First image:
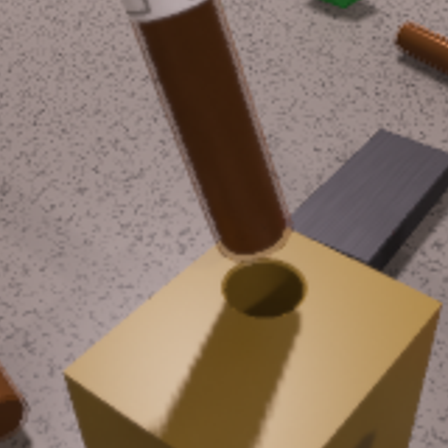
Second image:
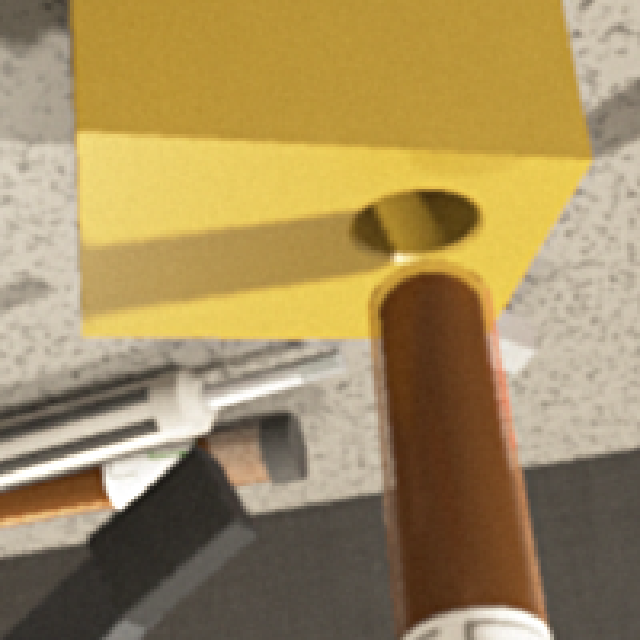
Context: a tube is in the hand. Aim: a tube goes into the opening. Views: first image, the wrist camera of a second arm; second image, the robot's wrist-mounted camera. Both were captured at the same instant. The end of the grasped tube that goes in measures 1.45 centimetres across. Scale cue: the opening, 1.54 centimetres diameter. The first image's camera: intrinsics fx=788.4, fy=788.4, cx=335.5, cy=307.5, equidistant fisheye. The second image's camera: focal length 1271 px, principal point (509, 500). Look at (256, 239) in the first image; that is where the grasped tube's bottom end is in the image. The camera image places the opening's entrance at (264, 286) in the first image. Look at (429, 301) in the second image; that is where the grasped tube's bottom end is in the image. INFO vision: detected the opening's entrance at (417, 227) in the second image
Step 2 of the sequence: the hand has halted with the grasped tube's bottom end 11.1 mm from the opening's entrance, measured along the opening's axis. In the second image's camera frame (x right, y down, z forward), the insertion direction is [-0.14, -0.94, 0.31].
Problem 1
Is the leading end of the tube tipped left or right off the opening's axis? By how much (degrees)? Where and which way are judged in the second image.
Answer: 0°
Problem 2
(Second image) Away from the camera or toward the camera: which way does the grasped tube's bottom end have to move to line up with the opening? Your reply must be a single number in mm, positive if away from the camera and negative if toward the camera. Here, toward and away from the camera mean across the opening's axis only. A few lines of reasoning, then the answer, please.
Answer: The second image: leading end at (429, 301), opening at (417, 227)
The first image: leading end at (256, 239), opening at (264, 286)
Let g be the gap along the axis, d the offset away from the second image's camera, and s the offset to the right in the second image
s ≈ 0.2 mm
In the second image it looks 8.6 mm out along the axis: 0.86 g + 0.51 d = 8.6
In the first image it looks -1.6 mm across the axis (right is positive): 0.94 d + 0.33 s = -1.6
Solving: g = 11.1 mm, d = -1.8 mm
Answer: 1.8
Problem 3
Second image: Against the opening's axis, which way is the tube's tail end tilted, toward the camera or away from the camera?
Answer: toward
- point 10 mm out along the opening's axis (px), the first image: (264, 247)
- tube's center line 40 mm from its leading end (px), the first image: (185, 41)
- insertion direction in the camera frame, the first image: [-0.07, 0.71, 0.70]
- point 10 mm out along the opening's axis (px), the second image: (427, 300)
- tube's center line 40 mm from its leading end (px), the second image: (465, 588)
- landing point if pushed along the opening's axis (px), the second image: (418, 219)
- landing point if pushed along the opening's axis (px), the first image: (256, 283)
